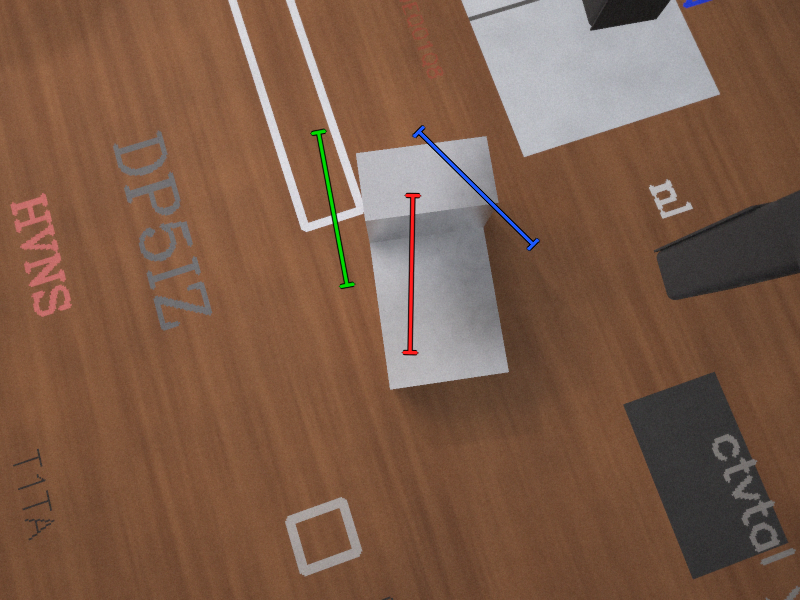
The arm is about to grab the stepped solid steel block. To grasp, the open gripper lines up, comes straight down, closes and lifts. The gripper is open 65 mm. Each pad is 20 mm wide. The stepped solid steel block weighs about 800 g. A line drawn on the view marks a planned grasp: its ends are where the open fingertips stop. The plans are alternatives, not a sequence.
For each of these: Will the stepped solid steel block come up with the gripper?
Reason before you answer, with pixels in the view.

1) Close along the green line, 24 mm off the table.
Open fingertips: (318, 132) and (347, 285)
Way in: clear.
Between the pads: nothing. They close 2 mm to the side of it.
Answer: No.

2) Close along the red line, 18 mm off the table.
Open fingertips: (410, 352) and (412, 195)
Way in: a finger hits the stepped solid steel block at (391, 149).
Answer: No.
